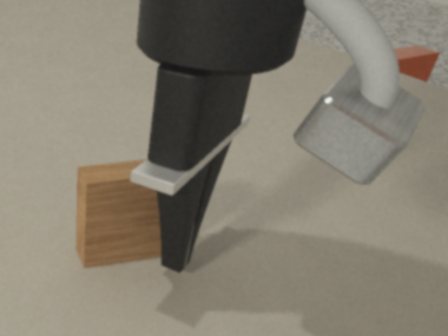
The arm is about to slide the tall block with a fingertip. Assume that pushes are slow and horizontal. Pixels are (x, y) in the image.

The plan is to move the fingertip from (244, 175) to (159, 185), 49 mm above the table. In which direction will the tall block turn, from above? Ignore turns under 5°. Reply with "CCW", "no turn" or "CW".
no turn
